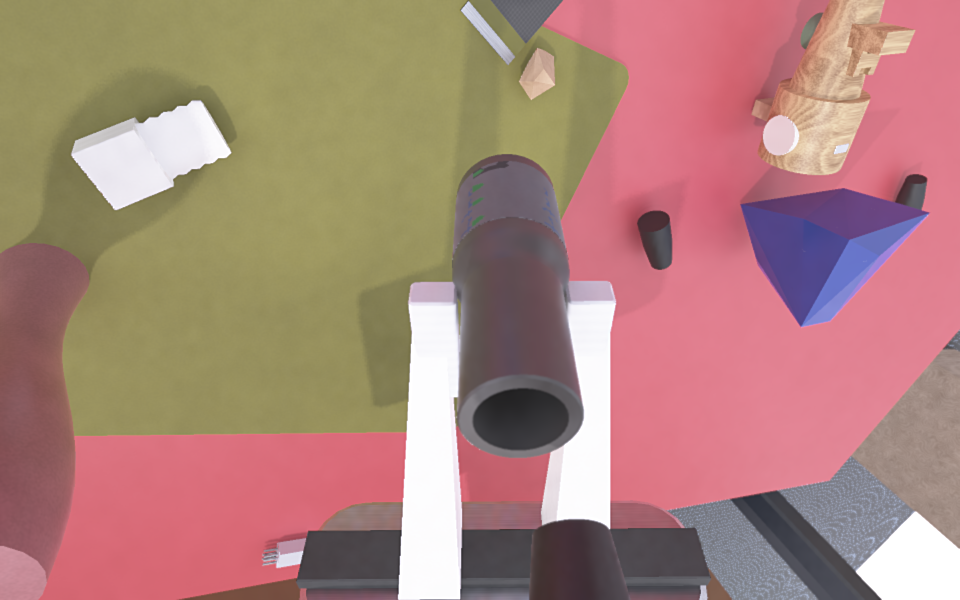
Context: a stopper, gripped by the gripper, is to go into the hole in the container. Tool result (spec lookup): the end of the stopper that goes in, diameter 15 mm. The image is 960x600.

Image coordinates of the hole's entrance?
[520, 420]

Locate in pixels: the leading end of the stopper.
[571, 534]

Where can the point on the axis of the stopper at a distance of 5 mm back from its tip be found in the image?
[575, 570]

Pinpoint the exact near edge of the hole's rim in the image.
[516, 388]

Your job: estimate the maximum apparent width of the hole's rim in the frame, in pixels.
97 px

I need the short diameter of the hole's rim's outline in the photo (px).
62 px

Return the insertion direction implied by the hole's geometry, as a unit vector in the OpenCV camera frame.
[-0.01, -0.63, 0.77]

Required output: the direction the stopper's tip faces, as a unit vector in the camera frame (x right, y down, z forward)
[-0.01, -0.73, 0.69]

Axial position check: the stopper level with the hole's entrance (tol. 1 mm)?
No

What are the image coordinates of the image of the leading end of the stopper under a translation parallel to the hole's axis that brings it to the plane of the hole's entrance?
[559, 448]

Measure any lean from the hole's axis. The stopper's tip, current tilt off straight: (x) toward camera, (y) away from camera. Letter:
x

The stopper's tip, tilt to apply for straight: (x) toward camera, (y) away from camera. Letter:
y

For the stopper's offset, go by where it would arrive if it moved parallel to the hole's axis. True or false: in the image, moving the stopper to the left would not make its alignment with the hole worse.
True

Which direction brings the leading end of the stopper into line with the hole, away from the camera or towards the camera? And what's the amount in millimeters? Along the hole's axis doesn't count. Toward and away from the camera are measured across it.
Towards, 7.8 mm
